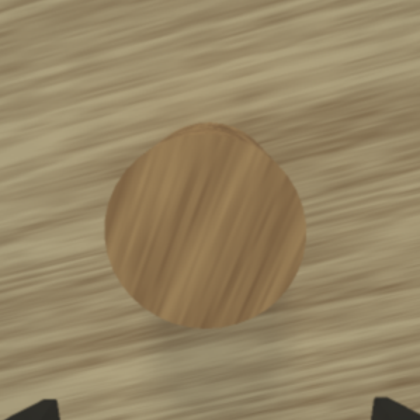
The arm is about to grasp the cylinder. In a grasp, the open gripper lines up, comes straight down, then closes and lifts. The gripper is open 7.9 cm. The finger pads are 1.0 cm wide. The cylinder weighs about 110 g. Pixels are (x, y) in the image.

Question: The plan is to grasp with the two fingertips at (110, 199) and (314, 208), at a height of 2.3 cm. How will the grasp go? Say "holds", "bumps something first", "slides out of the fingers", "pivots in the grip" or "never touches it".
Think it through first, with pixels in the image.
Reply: Way in: clear.
The fingers overlap it by 4.4 cm from their tips.
Width at the pads: 5.9 cm
Once gripped, the pads press on it head-on.
Weight: about 110 g
Center of mass: (208, 212), 0.1 cm horizontally from the middle of where it's gripped
The pads can hold that.
Answer: holds
